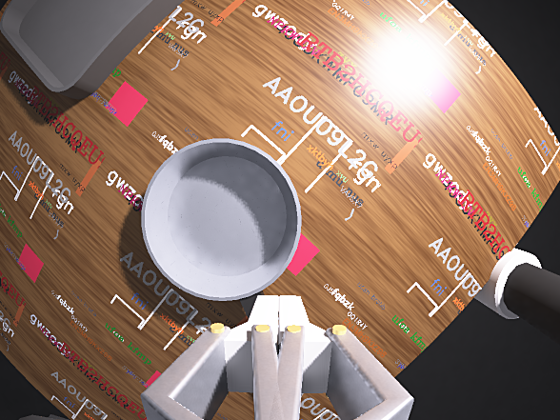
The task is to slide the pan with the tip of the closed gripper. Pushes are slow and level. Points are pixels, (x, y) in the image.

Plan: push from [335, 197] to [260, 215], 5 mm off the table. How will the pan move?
It slides along with almost no turn.
